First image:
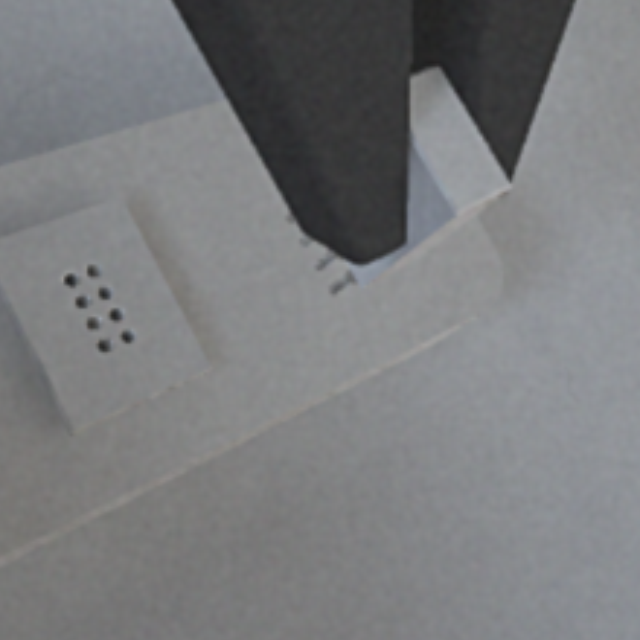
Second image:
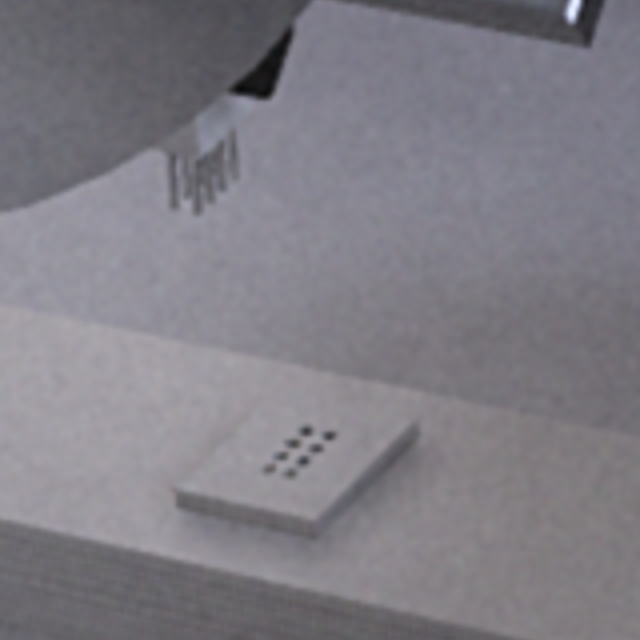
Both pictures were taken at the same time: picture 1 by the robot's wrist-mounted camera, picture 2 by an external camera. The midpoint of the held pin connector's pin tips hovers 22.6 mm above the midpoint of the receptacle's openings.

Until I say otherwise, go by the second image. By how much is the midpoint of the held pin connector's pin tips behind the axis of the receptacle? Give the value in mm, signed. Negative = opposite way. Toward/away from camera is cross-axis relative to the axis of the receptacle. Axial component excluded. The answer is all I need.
+13.3

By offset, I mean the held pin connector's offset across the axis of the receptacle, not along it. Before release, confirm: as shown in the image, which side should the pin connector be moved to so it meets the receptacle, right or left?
Right

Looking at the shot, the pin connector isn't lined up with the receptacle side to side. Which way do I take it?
Right

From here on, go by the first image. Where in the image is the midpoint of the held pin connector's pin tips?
(322, 248)

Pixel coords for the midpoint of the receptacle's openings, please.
(99, 307)

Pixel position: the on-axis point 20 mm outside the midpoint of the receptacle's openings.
(159, 230)

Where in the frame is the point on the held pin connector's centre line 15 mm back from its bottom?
(395, 183)

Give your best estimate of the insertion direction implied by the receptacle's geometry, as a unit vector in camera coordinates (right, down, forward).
[-0.47, 0.37, 0.80]

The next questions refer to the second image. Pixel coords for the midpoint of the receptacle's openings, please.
(297, 452)

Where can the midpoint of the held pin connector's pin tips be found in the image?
(204, 193)

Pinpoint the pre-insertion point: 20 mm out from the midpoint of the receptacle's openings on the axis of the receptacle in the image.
(277, 274)

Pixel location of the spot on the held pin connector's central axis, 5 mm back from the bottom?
(200, 148)

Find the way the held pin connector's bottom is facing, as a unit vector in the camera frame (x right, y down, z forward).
[0.00, 0.83, 0.55]

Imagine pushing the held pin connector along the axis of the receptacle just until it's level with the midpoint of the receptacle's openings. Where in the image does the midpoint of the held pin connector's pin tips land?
(228, 391)

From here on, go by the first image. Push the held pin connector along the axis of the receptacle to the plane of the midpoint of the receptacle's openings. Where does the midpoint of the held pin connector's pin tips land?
(235, 328)
